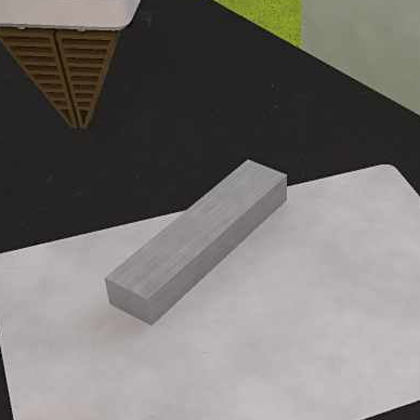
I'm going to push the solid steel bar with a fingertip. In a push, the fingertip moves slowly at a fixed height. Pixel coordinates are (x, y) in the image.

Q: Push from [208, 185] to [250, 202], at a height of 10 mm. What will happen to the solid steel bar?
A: It slides, and turns clockwise by about 20° (seen from above).
